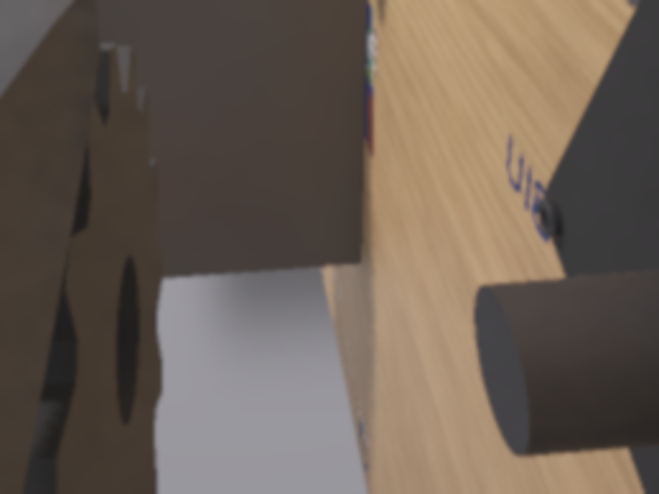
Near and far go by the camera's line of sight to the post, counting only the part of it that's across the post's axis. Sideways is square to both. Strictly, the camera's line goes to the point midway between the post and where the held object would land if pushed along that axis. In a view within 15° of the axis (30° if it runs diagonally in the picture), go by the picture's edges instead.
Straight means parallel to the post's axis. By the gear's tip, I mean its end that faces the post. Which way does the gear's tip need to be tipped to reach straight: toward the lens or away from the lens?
Away from the lens, by 3°.
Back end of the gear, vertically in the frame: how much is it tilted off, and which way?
2°, up
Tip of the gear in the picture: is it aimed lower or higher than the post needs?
lower
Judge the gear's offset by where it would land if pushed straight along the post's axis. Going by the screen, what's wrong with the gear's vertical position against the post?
It's high
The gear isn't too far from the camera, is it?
Yes, it is.
